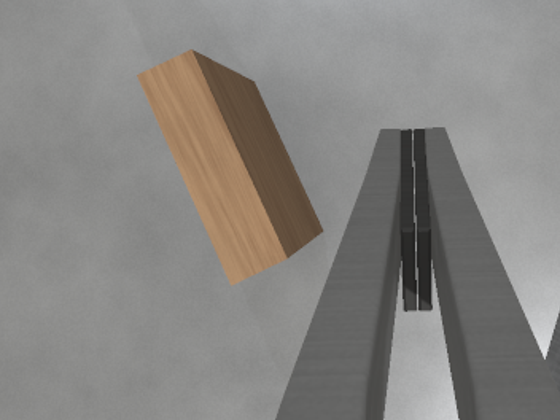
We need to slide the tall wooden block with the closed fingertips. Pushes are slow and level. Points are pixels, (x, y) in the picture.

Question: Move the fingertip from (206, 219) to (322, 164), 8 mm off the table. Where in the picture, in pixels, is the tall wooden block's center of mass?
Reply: (244, 165)

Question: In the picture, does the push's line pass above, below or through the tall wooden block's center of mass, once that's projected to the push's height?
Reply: Below it

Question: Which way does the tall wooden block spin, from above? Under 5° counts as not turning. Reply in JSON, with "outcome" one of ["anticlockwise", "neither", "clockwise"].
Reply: {"outcome": "anticlockwise"}
